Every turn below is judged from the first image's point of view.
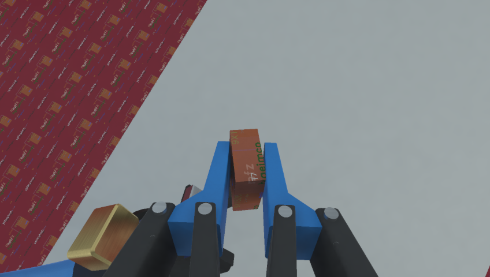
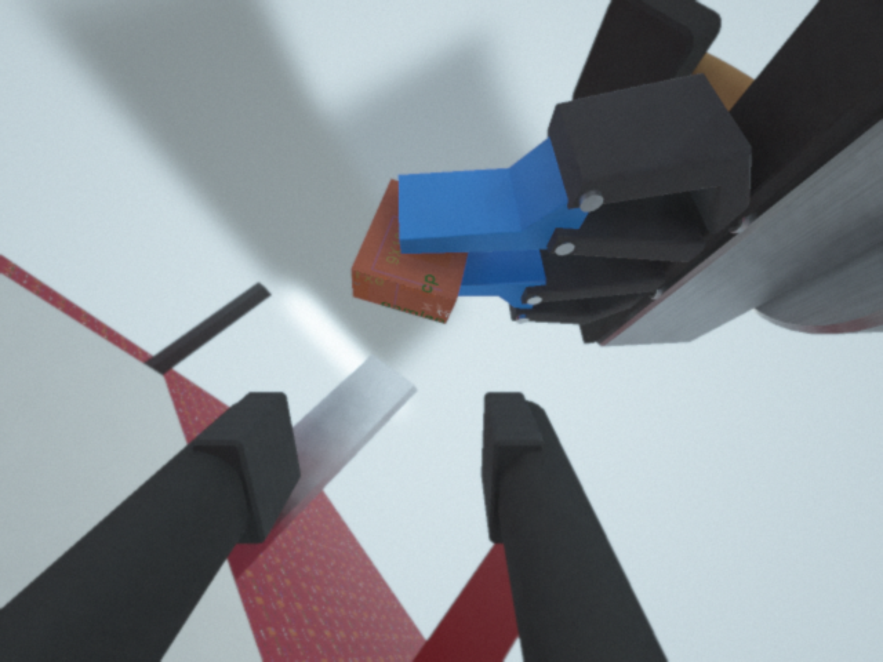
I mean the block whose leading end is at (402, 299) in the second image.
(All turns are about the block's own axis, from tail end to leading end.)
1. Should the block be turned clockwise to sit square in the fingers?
yes
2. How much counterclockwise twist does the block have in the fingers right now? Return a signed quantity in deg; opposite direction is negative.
8.9
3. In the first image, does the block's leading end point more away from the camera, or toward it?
away
